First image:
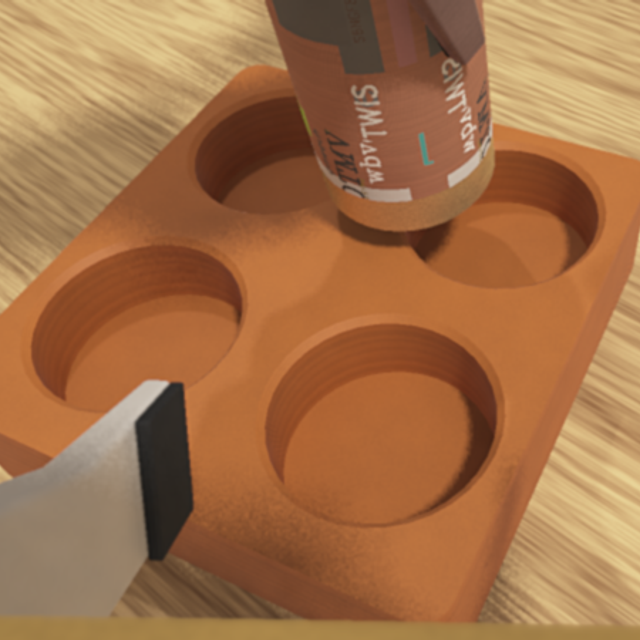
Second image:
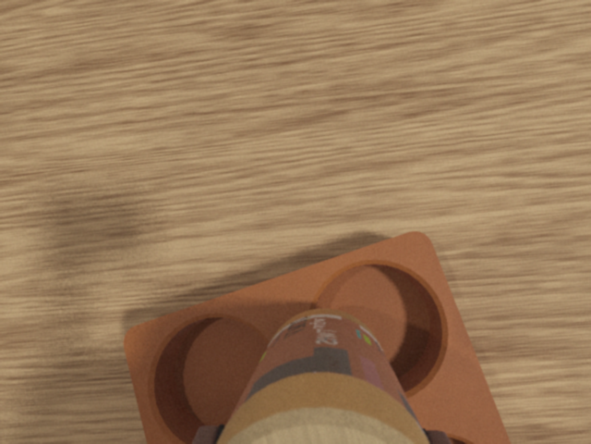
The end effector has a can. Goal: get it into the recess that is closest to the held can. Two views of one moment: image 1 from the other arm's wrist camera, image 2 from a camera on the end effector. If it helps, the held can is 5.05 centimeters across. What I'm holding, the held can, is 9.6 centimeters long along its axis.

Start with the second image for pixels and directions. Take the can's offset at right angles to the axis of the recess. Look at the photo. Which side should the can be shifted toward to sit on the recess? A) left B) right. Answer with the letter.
B

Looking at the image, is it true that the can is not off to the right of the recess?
Yes

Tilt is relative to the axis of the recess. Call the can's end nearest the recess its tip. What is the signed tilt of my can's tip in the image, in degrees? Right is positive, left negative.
-2°

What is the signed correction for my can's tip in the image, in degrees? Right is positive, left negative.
2°

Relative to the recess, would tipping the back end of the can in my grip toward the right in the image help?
No

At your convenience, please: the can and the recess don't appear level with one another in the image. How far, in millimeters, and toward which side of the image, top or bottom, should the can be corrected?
Toward the top, 14.1 mm

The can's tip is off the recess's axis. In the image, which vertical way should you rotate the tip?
Down
